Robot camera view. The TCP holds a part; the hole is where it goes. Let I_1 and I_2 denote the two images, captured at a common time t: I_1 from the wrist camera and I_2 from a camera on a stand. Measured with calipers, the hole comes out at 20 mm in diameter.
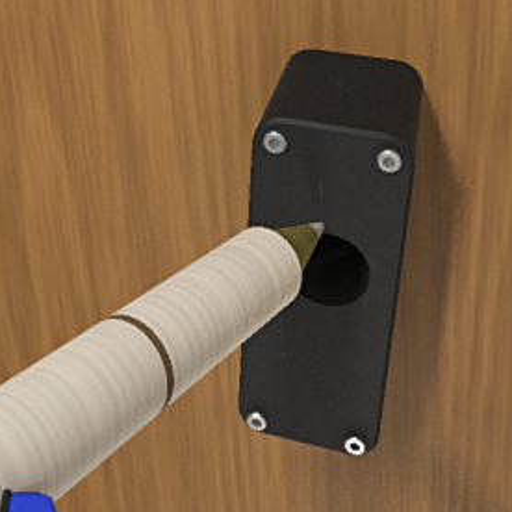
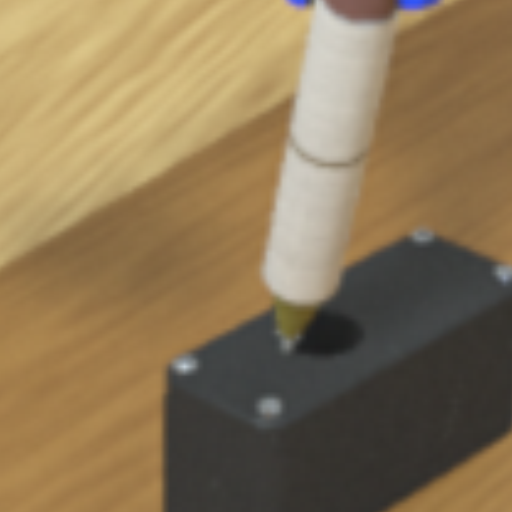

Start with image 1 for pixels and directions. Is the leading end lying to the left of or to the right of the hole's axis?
left

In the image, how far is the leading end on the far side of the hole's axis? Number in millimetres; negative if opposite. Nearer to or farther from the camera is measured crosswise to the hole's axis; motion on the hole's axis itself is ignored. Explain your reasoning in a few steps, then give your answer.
Image 1: leading end at (320, 226), hole at (326, 270)
Image 2: leading end at (285, 348), hole at (319, 333)
Let g be the gap along the axis, d the offset away from image 1's camera, and s the offset to the right in image 1
s ≈ -3.6 mm
In image 1 it looks -8.9 mm out along the axis: 0.61 g + 0.79 d + 0.01 s = -8.9
In image 2 it looks -3.6 mm out along the axis: 0.86 g + 0.34 d + 0.37 s = -3.6
Solving: g = 2.6 mm, d = -13.2 mm
Answer: -13.2

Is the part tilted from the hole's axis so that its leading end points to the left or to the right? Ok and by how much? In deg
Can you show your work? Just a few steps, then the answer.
Leading end at (320, 226)
50 mm back along its center line: (196, 317)
If it were straight, that would be at (276, 392)
The difference has a component of 96.0 px to the left
At about 5.82 px/mm, that's 96.0 / 5.82 = 16.5 mm
Its back end leans asin(16.5 / 50) = 19° that way, so its leading end points to the right
Answer: right, 19°

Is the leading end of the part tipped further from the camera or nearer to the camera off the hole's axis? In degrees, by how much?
further, 9°

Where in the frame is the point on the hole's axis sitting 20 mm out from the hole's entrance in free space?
(312, 328)

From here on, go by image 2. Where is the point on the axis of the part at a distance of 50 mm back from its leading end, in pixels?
(317, 198)

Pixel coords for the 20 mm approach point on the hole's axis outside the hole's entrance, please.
(322, 255)

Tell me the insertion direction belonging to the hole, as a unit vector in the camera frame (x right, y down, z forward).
[-0.03, 0.89, 0.46]

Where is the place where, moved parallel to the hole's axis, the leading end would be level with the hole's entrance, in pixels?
(285, 359)

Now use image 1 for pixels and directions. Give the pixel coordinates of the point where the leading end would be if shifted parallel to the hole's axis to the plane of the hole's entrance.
(322, 219)
